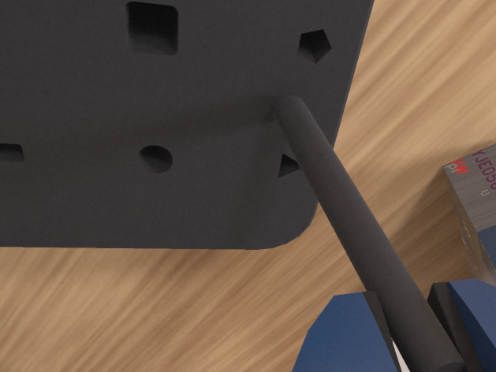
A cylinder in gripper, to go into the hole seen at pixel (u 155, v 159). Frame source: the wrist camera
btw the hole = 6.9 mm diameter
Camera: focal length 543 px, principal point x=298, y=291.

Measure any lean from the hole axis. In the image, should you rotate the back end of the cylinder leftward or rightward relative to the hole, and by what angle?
Leftward, 9°
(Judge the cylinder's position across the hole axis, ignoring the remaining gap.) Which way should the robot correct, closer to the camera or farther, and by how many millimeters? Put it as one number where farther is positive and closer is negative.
+10.1 mm
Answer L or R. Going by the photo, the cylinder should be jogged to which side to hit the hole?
L
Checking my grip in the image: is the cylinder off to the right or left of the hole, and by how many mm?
Right, 26.7 mm
